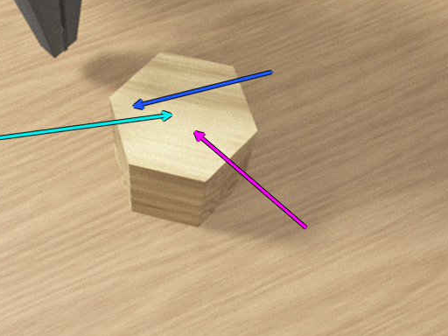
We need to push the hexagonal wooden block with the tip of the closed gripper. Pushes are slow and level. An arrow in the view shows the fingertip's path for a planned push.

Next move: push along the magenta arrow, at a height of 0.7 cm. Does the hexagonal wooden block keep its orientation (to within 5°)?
No.
